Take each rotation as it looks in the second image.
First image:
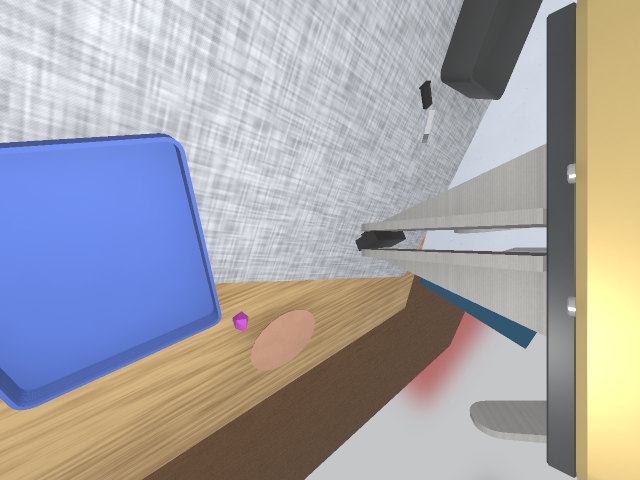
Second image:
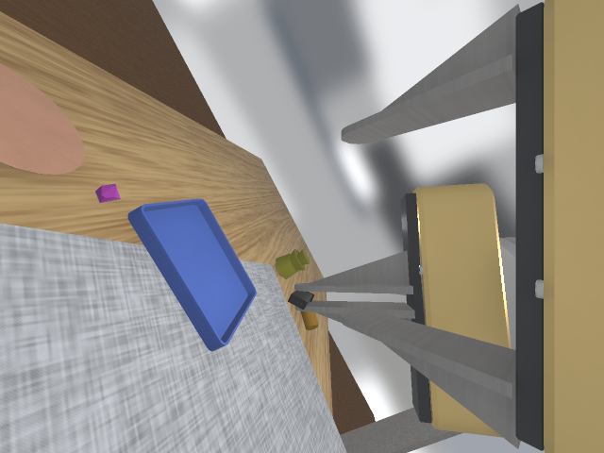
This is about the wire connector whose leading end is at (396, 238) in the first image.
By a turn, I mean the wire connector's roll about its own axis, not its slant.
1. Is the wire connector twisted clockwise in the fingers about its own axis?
Yes

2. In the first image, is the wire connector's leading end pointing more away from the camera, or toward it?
Away

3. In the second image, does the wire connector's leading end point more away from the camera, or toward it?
Toward

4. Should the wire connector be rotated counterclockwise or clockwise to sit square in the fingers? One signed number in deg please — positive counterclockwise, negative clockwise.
26
